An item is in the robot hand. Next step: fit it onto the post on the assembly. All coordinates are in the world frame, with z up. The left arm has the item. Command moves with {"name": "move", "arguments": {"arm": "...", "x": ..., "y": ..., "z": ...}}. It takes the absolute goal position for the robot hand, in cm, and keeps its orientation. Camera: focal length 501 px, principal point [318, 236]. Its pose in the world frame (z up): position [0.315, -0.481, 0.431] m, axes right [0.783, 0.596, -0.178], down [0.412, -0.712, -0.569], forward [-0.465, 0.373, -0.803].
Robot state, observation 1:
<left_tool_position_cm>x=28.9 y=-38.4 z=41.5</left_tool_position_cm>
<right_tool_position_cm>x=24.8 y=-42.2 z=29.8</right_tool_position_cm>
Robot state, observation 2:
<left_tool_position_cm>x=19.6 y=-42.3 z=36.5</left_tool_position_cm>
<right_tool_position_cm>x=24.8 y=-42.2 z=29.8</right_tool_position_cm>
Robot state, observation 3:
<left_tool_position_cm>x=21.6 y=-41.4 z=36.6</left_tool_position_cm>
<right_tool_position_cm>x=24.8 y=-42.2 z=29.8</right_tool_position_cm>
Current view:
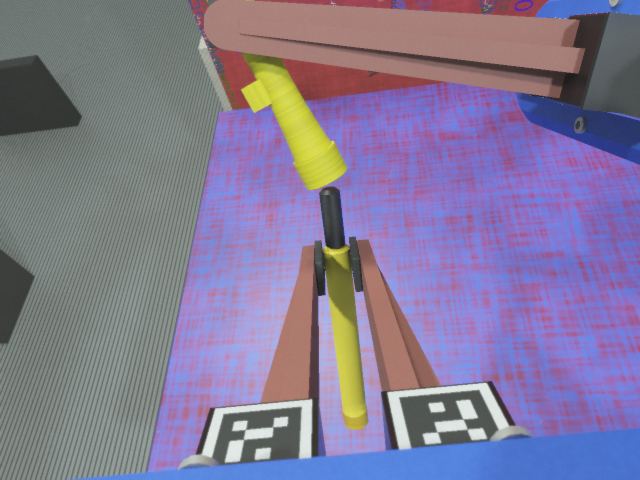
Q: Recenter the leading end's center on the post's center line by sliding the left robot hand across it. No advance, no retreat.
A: {"name": "move", "arguments": {"arm": "left", "x": 20.8, "y": -40.6, "z": 35.9}}
